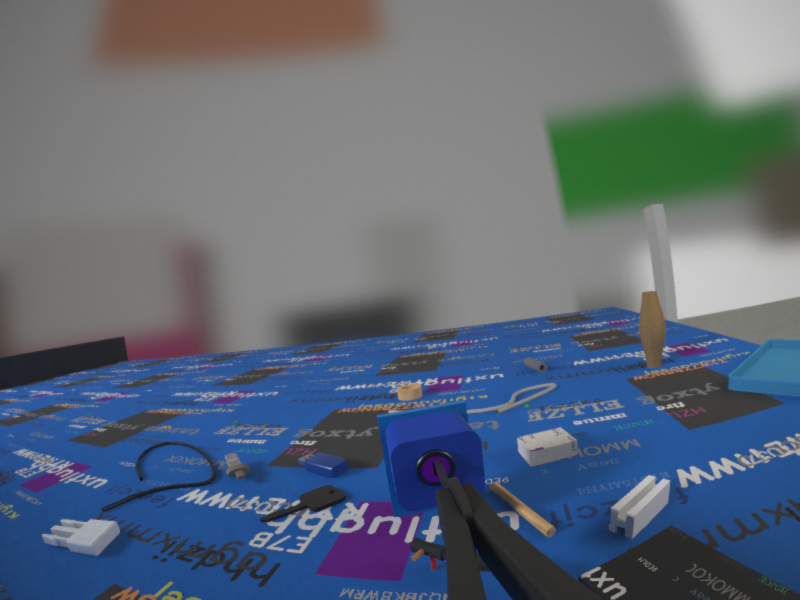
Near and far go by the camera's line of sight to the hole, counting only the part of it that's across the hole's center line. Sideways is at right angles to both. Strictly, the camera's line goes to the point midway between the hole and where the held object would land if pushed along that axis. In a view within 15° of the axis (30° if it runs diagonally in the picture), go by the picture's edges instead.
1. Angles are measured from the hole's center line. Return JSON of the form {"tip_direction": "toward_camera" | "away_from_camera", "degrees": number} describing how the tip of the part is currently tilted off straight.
{"tip_direction": "toward_camera", "degrees": 5}
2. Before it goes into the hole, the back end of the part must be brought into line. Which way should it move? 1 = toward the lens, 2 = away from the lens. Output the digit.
1
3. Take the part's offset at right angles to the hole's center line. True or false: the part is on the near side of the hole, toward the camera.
True
